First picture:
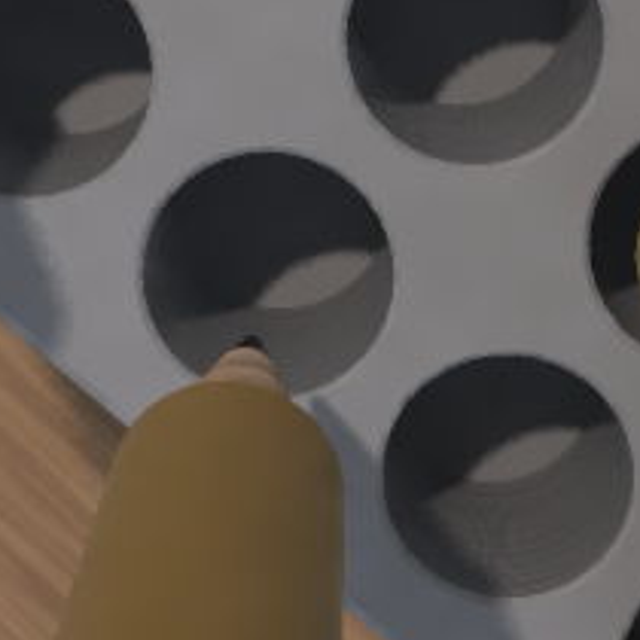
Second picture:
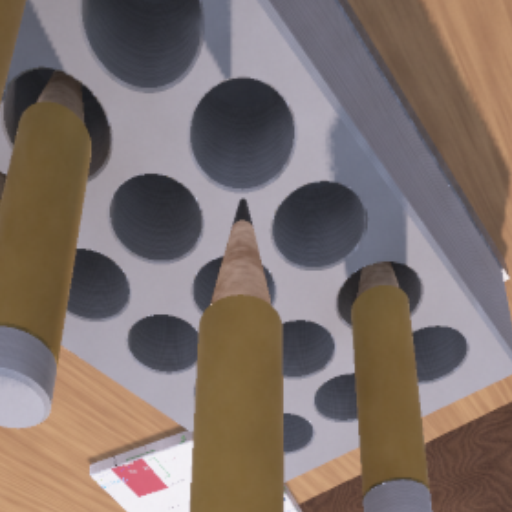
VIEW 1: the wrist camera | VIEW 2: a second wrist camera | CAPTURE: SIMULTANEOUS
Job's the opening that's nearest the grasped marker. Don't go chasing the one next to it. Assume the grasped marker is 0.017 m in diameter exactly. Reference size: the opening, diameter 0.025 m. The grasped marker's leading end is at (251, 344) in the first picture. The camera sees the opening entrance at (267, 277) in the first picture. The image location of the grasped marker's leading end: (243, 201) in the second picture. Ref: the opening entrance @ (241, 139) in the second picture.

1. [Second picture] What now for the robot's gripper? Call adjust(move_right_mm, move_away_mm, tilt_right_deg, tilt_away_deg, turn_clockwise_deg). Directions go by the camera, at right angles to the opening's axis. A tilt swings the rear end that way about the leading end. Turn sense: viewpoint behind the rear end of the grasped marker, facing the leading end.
adjust(-0.6, 0.2, 0, 0, 0)
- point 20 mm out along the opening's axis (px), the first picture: (258, 334)
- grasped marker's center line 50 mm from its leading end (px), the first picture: (215, 559)
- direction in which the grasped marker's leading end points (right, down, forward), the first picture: [0.06, -0.11, 0.99]
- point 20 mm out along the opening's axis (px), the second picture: (240, 195)
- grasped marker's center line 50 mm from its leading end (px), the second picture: (239, 375)
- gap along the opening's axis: 22 mm
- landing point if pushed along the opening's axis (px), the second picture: (244, 138)
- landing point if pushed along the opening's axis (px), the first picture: (261, 280)
